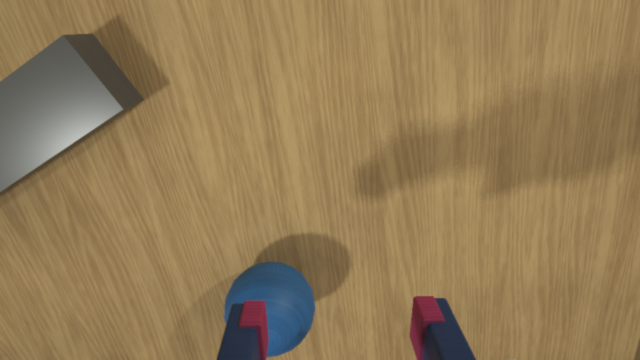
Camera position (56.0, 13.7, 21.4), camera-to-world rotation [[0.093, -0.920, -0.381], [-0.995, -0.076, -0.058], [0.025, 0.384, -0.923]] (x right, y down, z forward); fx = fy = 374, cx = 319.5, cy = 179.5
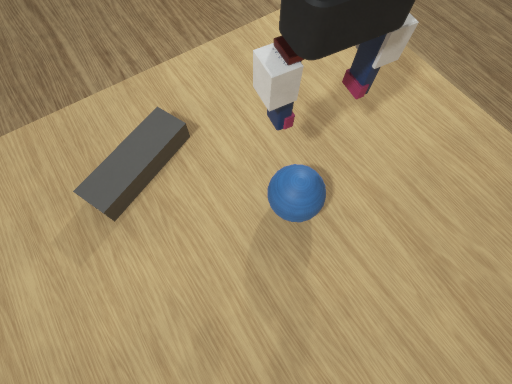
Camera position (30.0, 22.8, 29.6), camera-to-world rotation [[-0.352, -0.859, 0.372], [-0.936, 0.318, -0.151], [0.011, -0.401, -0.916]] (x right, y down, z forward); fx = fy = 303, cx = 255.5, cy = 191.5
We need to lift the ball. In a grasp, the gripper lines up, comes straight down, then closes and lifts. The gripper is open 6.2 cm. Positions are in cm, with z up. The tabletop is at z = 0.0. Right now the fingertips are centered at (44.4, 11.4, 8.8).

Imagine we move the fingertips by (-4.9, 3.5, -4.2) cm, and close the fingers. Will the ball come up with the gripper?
No

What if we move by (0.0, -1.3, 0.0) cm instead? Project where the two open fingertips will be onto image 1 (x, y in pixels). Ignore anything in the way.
(296, 322) and (439, 318)

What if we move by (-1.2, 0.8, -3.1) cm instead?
(257, 294) and (376, 291)
